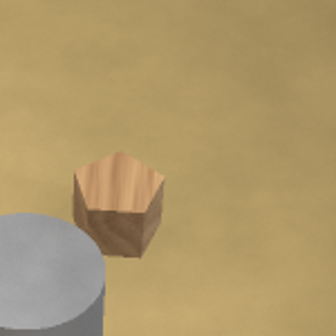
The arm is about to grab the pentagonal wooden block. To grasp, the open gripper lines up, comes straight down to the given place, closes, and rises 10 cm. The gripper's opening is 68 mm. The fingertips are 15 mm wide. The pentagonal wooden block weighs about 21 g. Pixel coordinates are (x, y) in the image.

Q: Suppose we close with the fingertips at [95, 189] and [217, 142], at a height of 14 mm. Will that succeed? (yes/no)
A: no
